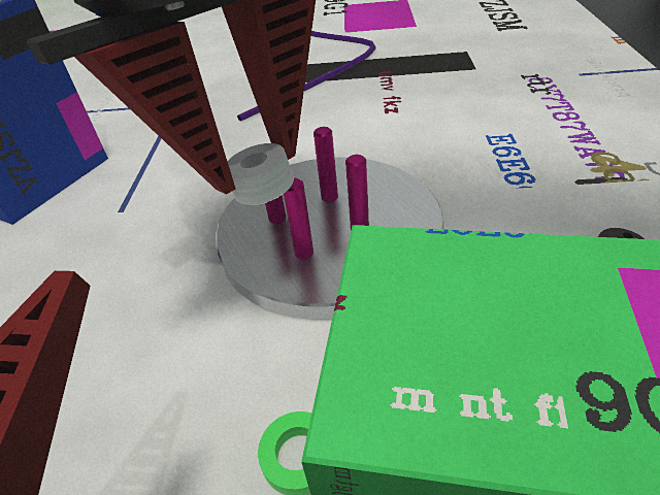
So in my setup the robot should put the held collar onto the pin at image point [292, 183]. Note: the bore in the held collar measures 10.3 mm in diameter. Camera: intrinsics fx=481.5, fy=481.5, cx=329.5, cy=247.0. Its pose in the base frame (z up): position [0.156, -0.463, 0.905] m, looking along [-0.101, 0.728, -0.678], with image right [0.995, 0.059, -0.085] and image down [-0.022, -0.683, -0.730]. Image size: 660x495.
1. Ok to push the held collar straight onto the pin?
No. Swing the held collar's back end 8.9° right and 4.5° toward the camera, pivoting on its lower end. Shift the held collar 10.8 mm right and 2.1 mm away from the camera. Then slide it straight on.

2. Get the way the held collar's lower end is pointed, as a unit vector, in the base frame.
[0.17, -0.04, -0.98]

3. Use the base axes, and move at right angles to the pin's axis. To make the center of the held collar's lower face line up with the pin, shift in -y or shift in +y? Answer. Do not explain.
+y

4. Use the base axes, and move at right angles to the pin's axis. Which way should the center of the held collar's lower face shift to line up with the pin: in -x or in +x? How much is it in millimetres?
10.0 mm +x

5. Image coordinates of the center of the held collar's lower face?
[264, 186]

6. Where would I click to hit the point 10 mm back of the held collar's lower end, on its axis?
[255, 164]

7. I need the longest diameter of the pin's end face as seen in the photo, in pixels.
18

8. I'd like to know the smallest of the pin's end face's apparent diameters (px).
10

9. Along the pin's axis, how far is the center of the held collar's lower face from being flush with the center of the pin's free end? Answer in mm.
2.2 mm

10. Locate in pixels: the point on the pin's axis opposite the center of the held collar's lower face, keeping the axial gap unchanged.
[291, 178]

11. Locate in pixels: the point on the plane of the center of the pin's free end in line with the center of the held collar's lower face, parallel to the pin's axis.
[265, 191]

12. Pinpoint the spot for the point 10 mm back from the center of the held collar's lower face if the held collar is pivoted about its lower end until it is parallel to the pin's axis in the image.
[259, 164]
